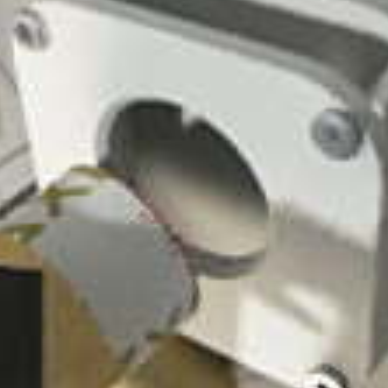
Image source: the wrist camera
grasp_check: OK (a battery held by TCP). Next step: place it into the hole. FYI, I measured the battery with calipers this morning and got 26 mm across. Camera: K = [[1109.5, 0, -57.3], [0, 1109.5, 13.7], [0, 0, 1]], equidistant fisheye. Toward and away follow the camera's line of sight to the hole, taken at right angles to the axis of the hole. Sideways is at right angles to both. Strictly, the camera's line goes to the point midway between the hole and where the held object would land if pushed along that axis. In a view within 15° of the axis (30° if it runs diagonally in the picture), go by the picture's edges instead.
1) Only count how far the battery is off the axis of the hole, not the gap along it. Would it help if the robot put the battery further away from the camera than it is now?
No
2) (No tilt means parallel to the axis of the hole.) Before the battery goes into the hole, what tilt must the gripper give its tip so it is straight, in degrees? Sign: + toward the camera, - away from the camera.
-9°
